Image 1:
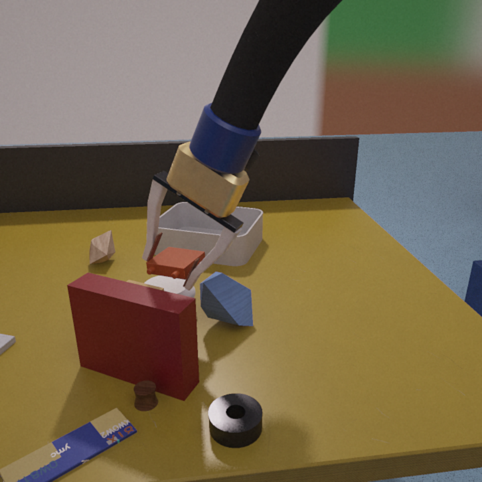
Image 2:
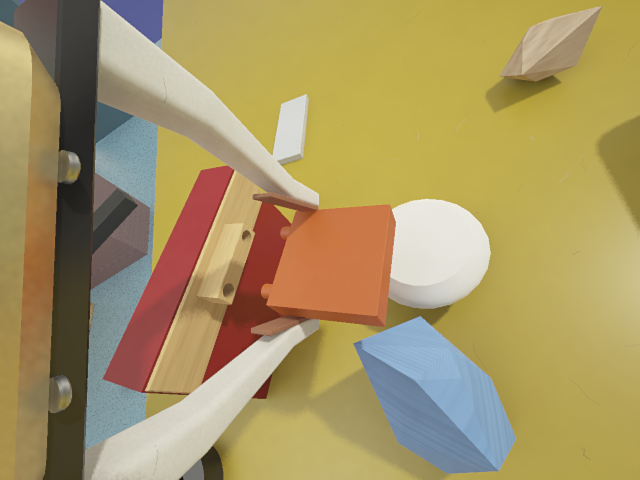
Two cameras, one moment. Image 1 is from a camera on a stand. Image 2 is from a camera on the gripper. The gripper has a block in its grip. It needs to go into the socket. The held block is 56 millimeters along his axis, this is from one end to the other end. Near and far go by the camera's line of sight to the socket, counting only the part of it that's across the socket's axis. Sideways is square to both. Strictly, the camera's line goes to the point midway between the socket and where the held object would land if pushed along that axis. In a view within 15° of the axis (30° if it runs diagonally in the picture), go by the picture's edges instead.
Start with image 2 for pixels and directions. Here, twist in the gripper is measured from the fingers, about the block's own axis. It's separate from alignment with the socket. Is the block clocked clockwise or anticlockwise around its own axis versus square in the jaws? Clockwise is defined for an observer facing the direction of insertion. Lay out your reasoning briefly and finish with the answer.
Across its leading end, its midline runs from (262, 297) to (285, 228)
Square in the fingers, that would run from (274, 299) to (274, 221)
So it's rolled about 29° clockwise
Answer: clockwise
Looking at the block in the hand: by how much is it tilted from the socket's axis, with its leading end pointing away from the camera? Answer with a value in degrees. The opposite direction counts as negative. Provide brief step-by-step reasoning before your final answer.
Leading end at (274, 260)
50 mm back along its center line: (374, 262)
If it were straight, that would be at (374, 262)
The difference has a component of 0.0 px further from the camera
At about 0.66 px/mm, that's 0.0 / 0.66 = 0.0 mm
Its rear end leans asin(0.0 / 50) = 0° that way
Answer: 0
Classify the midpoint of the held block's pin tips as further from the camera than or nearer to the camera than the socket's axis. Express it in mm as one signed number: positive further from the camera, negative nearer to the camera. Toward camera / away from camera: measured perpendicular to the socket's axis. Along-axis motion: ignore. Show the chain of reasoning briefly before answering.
Image 2: leading end at (274, 260), socket at (238, 262)
Image 1: leading end at (160, 274), socket at (146, 288)
Let g be the gap along the axis, d the offset away from image 2's camera, and s the offset downward in image 2
s ≈ -1.4 mm
In image 2 it looks 17.2 mm out along the axis: 0.74 g + 0.67 d = 17.2
In image 1 it looks 20.8 mm out along the axis: 0.71 g - 0.64 d + 0.29 s = 20.8
Solving: g = 26.6 mm, d = -3.7 mm
Answer: -3.7
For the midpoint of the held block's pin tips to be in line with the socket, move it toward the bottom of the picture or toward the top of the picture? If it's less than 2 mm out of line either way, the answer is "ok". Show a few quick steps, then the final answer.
Leading end at (274, 260), socket at (238, 262)
Gap along the axis ≈ 26.5 mm
Pushed straight in, it lands at (233, 260)
Its miss has a component of 2.6 px toward the top of the picture
Scale that way ≈ 1.87 px/mm
Offset = 2.6 / 1.87 = 1.4 mm
Answer: ok
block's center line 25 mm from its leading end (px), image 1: (173, 264)
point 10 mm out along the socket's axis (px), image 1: (152, 284)
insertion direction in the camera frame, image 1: [-0.41, 0.36, -0.84]
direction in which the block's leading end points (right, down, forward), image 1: [-0.41, 0.36, -0.84]
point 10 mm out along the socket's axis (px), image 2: (252, 263)
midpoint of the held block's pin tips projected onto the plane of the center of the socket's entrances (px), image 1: (146, 285)
